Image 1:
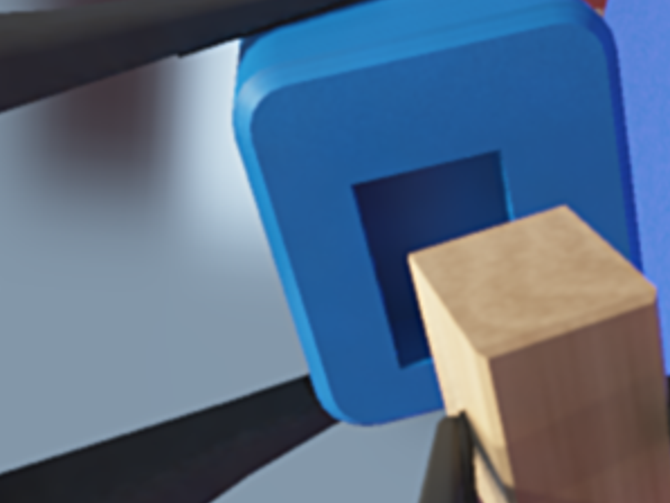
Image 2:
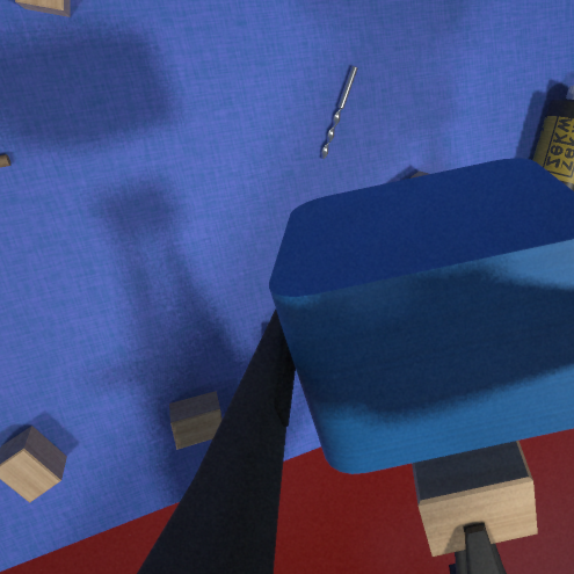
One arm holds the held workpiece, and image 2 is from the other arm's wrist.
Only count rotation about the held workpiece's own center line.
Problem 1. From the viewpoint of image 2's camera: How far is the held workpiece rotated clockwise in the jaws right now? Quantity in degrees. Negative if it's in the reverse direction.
0
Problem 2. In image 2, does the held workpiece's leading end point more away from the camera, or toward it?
toward
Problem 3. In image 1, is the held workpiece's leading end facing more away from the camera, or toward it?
away
